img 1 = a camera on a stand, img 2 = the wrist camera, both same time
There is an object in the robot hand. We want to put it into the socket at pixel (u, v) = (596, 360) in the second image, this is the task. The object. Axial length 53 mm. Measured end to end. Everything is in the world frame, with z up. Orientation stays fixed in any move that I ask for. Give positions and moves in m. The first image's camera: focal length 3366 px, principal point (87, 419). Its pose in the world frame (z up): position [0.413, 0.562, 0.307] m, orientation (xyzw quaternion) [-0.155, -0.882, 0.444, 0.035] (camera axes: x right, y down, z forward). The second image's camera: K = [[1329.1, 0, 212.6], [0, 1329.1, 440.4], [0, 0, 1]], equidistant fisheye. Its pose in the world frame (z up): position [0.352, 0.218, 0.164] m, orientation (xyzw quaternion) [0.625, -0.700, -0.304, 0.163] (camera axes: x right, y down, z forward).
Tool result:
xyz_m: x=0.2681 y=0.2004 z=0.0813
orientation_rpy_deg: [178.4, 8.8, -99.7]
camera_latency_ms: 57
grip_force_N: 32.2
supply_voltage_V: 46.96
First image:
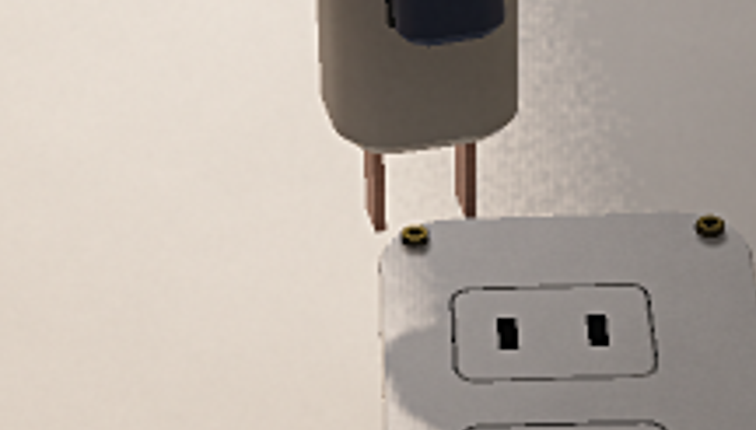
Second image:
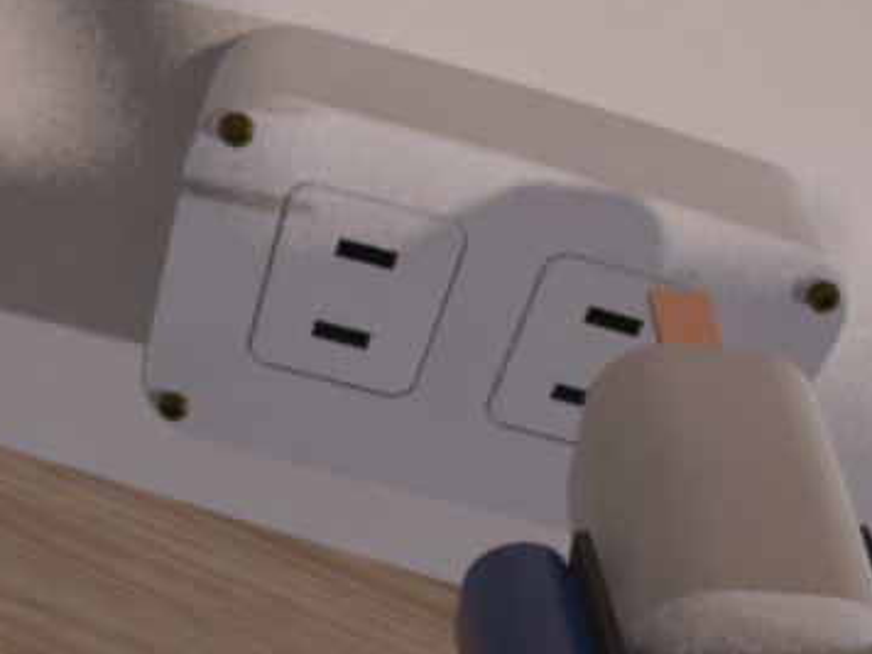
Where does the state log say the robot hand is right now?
x=0.2681 y=0.2004 z=0.0813
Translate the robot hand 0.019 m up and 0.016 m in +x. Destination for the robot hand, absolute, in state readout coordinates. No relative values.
x=0.2841 y=0.2004 z=0.1003
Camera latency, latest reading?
57 ms
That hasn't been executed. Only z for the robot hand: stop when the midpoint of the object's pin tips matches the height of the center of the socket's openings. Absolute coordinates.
x=0.2681 y=0.2004 z=0.0600
